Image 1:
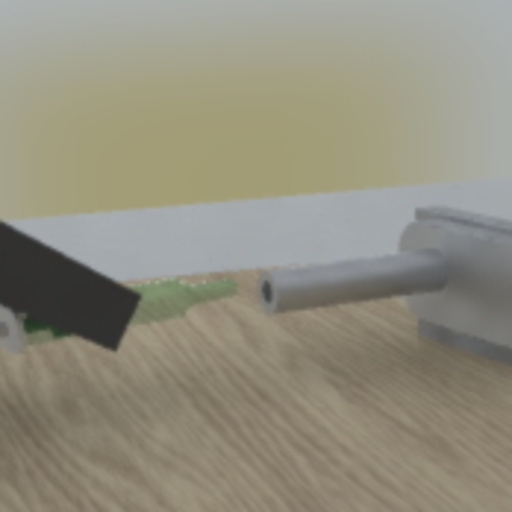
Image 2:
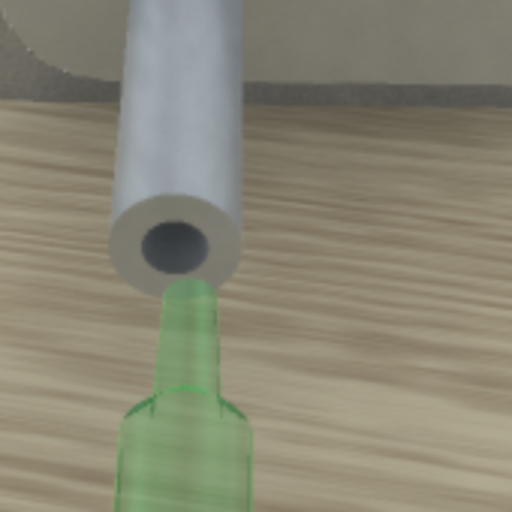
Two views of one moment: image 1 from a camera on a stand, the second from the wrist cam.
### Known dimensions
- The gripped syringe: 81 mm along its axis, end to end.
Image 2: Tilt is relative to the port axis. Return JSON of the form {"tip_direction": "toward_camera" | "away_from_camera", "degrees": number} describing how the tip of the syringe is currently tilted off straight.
{"tip_direction": "toward_camera", "degrees": 3}
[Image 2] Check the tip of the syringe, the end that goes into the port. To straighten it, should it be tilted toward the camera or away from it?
Away from it
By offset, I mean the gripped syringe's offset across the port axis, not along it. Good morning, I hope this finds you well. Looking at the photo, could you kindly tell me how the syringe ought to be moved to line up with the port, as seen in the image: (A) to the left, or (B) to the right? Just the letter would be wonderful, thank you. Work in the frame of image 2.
A
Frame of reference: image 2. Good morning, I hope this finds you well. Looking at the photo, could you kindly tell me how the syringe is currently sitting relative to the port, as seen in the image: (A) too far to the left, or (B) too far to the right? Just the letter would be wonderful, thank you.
B
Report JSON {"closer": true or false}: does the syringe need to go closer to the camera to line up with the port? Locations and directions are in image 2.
{"closer": false}
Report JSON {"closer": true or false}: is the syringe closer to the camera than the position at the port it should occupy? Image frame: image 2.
{"closer": true}
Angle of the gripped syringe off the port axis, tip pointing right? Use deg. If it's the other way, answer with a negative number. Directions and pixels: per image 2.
0
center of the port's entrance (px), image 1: (267, 292)
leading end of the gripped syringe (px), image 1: (233, 287)
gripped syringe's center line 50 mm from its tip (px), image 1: (63, 318)
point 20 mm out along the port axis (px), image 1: (201, 301)
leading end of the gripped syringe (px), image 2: (190, 298)
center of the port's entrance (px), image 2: (175, 248)
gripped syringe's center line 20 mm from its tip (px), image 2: (184, 469)
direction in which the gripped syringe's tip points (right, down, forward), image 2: [0.01, -0.66, 0.75]
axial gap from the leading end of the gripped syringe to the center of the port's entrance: 11.0 mm
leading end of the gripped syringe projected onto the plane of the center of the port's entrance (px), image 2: (193, 221)
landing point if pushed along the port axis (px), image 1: (269, 282)
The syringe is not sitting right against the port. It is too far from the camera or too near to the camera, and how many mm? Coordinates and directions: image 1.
Too near to the camera, by 2.3 mm.
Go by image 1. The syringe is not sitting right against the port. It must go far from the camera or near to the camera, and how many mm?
Far from the camera, by 2.3 mm.
